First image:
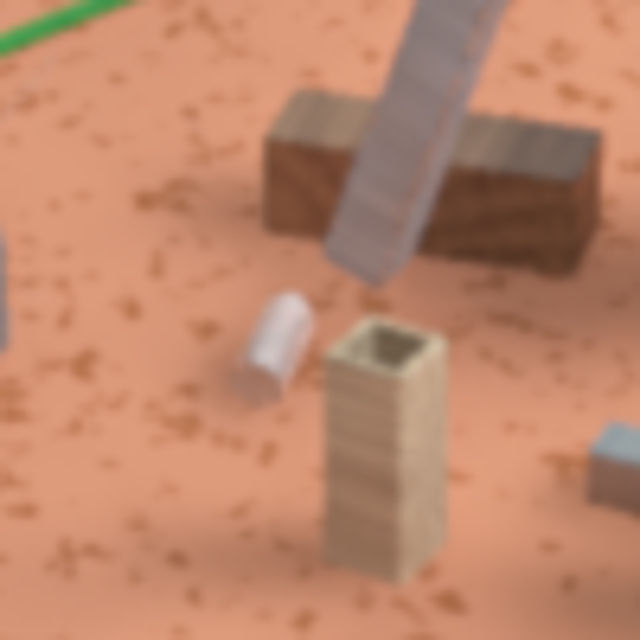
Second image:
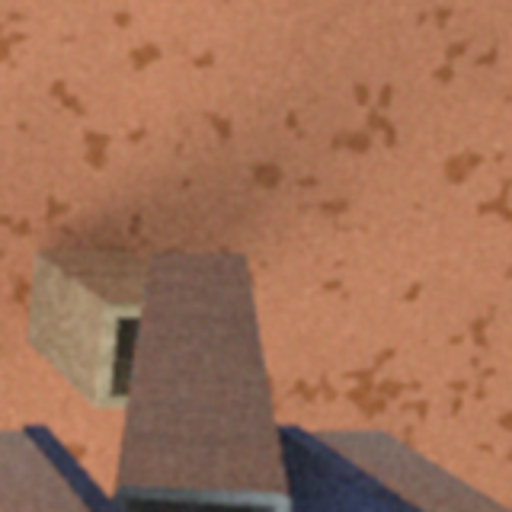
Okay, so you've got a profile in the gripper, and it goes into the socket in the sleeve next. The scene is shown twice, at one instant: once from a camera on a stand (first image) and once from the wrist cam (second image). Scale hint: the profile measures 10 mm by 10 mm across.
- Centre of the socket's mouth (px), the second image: (154, 356)

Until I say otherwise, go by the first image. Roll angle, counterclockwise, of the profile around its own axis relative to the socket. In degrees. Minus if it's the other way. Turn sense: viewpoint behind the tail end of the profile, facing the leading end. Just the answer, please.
2.8

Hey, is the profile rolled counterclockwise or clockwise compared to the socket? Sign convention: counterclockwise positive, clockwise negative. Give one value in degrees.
2.8
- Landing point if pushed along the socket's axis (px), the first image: (365, 388)

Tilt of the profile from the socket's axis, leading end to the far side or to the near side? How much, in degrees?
Far side, 9.8 degrees

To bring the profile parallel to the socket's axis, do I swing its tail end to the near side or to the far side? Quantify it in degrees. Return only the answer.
Far side, 9.8 degrees

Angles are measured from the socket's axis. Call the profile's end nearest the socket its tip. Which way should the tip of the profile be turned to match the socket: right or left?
Right

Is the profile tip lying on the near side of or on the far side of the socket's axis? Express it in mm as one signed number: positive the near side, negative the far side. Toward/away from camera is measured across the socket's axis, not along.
12.1

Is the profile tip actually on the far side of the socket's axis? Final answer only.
No
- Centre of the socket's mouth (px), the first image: (385, 345)
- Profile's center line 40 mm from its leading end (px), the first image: (446, 42)
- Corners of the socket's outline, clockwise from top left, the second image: (117, 316), (200, 316), (190, 396), (109, 396)

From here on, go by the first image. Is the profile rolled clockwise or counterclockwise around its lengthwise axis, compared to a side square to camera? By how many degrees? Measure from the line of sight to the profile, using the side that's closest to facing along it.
Can't tell exactly from this view: probably between 38.0 degrees clockwise and 5.0 degrees counterclockwise. I'd look again from closer, or from another side.
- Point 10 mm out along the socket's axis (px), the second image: (180, 376)
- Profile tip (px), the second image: (195, 298)
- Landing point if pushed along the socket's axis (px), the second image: (134, 262)
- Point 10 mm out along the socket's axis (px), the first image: (385, 287)
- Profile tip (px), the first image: (365, 258)
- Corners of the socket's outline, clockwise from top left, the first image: (337, 351), (373, 321), (433, 339), (397, 370)
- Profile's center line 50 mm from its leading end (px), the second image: (195, 420)
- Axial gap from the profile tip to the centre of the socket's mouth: 21.9 mm
